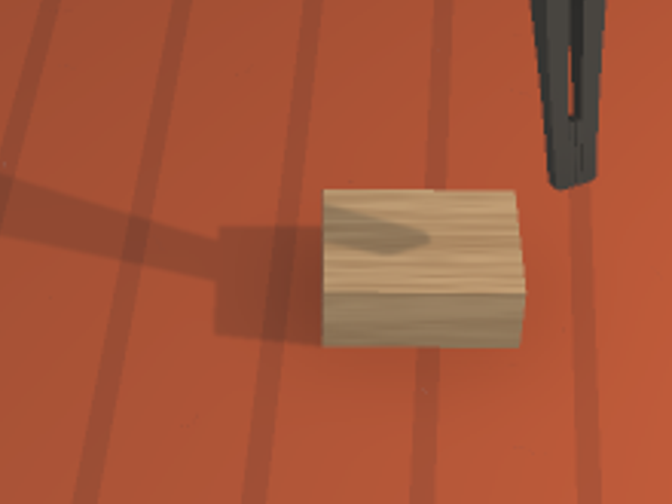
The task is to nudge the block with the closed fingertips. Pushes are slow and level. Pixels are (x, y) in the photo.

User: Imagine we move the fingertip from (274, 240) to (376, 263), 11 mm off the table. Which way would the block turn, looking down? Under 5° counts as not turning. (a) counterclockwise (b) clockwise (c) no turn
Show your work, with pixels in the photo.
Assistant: In the photo, it goes mostly right.
The center of mass is at (420, 267). Projected to the push's height, it's at (419, 273).
The push's line passes through the center of mass.
Pushing right, through the center of mass, slides it with almost no turn.
Answer: c
